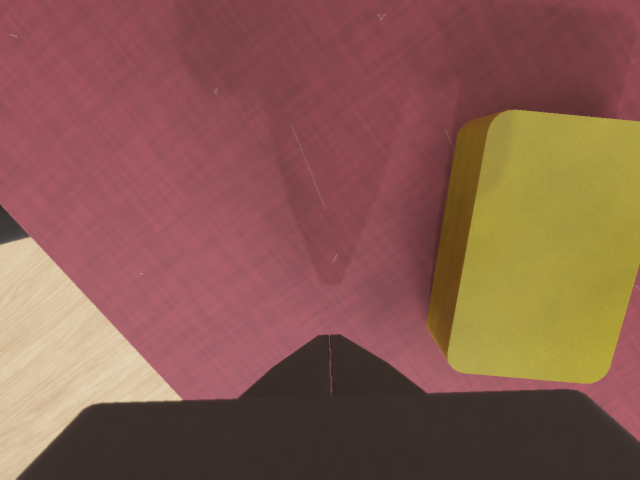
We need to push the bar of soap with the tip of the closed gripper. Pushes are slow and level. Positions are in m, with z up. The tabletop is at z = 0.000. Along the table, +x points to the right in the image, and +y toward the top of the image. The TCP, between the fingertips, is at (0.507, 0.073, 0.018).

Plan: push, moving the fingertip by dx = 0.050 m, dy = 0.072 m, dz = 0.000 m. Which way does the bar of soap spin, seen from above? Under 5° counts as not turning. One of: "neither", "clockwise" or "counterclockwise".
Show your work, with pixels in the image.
The push goes from (330, 353) to (488, 145).
In the image, it goes mostly up.
The center of mass is at (530, 248). Projected to the push's height, it's at (540, 252).
The push's line passes left of the center of mass.
Pushing up, left of the center of mass, turns it clockwise.
Answer: clockwise

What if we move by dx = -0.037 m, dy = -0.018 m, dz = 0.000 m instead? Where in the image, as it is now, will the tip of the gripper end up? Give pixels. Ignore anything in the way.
(230, 396)
